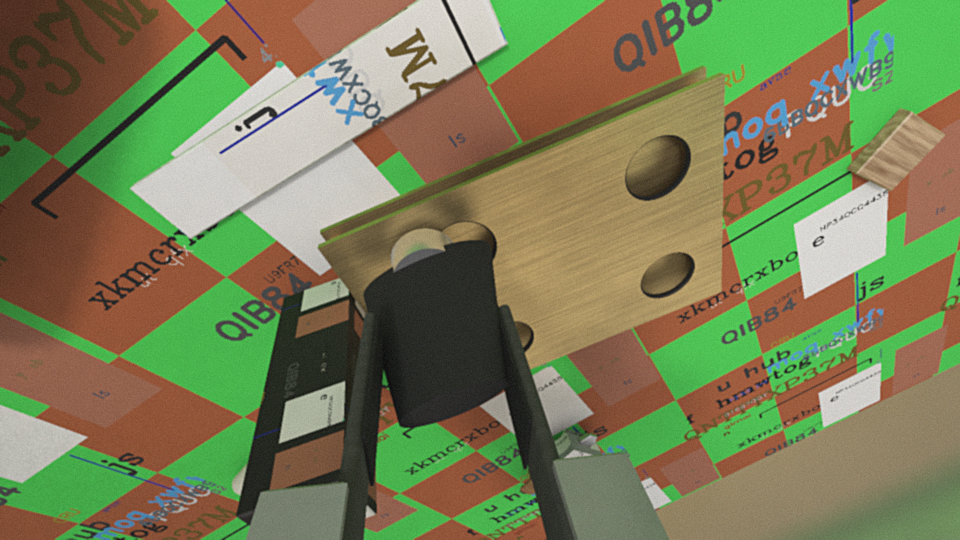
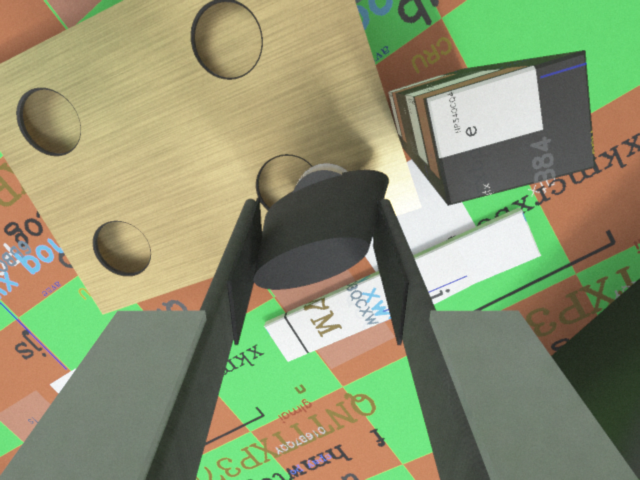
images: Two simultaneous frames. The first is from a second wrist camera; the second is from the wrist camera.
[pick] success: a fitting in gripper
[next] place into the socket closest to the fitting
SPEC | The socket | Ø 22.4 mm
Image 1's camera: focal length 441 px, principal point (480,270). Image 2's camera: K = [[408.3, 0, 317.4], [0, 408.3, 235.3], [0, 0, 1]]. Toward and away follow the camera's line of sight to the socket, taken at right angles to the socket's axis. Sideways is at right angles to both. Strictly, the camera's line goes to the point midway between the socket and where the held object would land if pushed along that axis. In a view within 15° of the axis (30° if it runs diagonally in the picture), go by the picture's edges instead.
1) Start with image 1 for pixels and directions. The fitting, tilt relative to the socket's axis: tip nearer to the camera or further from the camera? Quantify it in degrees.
0°

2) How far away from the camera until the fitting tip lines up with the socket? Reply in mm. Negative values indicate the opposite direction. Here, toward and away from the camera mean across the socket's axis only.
4.1

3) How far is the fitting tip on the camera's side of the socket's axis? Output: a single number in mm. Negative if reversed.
4.1
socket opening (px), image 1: (463,251)
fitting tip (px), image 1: (423,255)
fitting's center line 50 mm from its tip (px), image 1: (445,369)
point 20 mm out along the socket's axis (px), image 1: (475,286)
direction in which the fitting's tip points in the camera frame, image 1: [-0.21, -0.59, 0.78]
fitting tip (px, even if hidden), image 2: (326,193)
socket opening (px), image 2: (288,187)
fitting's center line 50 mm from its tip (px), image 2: (314,246)
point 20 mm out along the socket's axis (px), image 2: (278,202)
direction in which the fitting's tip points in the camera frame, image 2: [0.08, -0.35, 0.94]
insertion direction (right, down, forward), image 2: [0.08, -0.35, 0.94]
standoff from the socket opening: 2.4 mm
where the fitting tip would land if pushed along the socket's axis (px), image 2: (327,192)
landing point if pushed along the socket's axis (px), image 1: (423,251)
